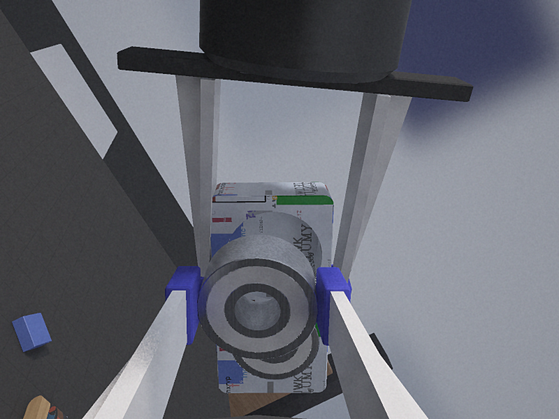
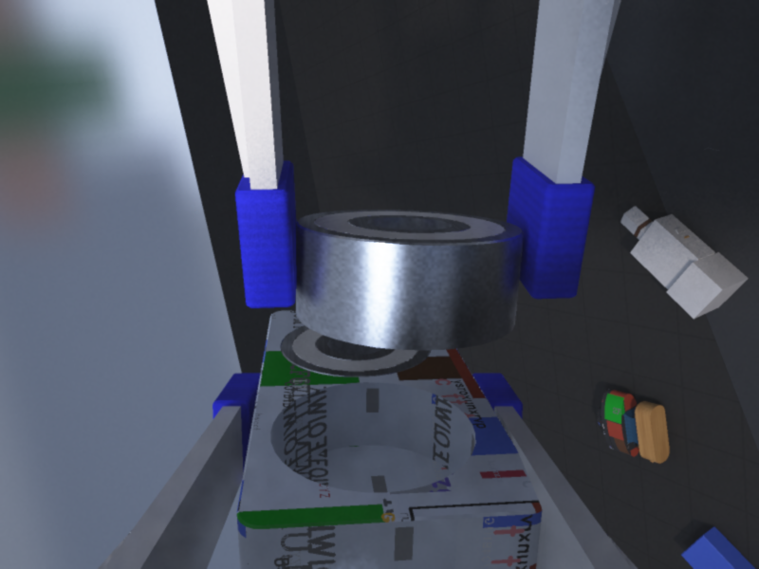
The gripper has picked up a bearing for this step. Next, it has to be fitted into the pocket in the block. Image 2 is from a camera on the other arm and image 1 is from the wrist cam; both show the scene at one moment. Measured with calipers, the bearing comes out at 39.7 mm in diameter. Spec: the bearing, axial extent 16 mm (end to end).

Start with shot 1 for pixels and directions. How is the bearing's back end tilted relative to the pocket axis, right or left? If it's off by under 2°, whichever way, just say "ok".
ok
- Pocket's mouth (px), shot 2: x=373, y=428
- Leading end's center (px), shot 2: x=404, y=312

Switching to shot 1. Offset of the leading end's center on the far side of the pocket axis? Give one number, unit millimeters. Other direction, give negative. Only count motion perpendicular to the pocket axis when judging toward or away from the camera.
-1

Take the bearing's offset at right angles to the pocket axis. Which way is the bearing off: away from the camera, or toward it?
toward
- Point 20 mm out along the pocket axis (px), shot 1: x=274, y=280

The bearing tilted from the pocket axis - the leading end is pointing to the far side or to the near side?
Near side

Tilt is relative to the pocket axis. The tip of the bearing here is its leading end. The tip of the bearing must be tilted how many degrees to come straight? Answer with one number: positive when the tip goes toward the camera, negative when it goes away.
-3°
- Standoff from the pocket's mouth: 25 mm
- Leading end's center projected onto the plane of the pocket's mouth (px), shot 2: x=400, y=430
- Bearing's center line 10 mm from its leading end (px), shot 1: x=258, y=300
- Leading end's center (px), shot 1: x=259, y=284
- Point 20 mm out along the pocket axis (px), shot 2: x=374, y=334
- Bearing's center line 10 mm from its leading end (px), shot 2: x=407, y=258
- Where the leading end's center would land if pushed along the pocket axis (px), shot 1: x=261, y=254
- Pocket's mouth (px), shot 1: x=274, y=257
